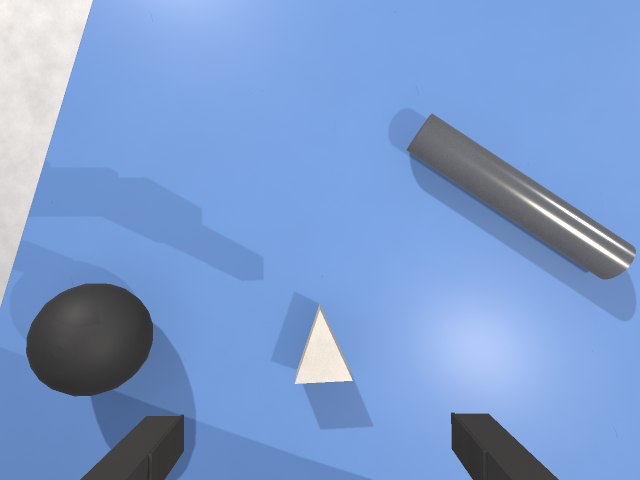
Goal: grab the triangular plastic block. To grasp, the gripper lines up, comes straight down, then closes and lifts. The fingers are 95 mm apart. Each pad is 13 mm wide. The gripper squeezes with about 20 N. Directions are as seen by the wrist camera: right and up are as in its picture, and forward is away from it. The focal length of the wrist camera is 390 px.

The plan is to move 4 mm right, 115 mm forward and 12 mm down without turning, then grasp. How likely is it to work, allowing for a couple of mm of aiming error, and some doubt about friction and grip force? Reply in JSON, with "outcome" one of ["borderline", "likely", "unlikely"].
{"outcome": "unlikely"}
